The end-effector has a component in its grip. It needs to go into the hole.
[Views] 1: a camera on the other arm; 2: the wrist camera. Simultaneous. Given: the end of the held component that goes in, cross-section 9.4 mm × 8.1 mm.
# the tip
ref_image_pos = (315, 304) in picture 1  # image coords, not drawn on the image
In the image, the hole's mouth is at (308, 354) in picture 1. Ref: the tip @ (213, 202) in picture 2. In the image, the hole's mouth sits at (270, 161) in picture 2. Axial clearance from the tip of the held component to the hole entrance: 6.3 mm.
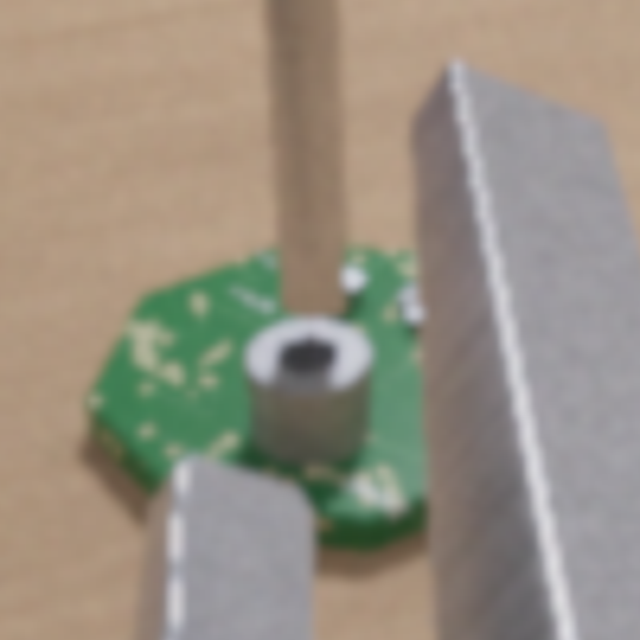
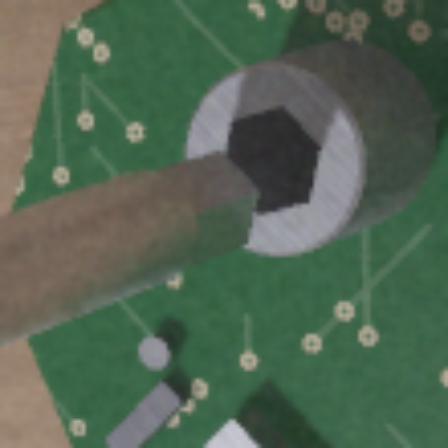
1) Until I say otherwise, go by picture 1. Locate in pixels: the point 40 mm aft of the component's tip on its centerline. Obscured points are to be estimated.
(302, 29)
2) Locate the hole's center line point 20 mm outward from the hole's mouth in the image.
(301, 225)
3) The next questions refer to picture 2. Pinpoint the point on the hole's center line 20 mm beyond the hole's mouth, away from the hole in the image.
(135, 209)
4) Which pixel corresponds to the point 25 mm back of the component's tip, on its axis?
(35, 268)
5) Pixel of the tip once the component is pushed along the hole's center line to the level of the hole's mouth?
(254, 187)
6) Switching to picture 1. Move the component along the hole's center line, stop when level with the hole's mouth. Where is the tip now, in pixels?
(317, 343)
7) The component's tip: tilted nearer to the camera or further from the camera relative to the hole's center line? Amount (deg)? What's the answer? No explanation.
0°
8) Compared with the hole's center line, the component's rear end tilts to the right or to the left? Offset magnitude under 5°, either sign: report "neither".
neither
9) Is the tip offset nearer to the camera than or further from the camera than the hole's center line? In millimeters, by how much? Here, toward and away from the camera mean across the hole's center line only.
Further, 2.4 mm
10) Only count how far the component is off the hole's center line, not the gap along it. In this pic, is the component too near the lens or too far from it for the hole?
Too far
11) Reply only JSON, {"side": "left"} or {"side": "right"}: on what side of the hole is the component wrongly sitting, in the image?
{"side": "right"}
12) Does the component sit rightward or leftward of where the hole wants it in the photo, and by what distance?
Rightward, 1.3 mm
